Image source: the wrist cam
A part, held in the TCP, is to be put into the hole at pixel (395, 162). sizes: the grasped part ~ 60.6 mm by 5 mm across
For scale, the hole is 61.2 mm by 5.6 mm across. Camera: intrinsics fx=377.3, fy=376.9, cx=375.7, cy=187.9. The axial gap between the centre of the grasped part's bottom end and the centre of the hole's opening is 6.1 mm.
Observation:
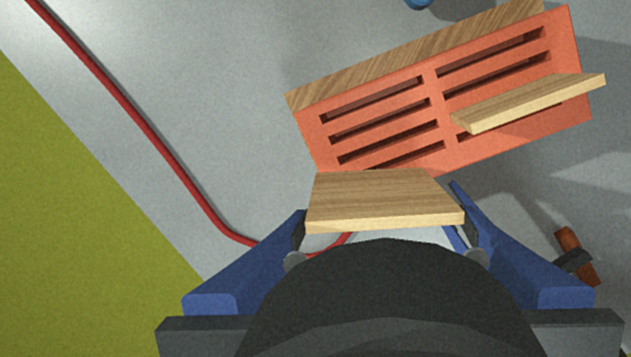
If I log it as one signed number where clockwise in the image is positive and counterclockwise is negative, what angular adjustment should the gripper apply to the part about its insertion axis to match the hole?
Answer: -20°
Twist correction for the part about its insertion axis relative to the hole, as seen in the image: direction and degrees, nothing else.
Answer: counterclockwise 20°
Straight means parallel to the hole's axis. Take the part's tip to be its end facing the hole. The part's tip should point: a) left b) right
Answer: b
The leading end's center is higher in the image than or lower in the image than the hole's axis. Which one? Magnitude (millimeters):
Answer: Lower, 5.1 mm
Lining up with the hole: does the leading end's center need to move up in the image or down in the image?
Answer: Up
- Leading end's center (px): (369, 173)
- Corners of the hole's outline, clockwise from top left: (344, 176), (443, 139), (446, 148), (348, 185)
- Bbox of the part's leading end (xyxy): [315, 166, 422, 180]
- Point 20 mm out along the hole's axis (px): (397, 171)
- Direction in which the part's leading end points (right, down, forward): [-0.10, -0.28, 0.95]
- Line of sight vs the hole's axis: 14°
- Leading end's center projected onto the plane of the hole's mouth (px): (369, 171)
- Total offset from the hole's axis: 15.7 mm
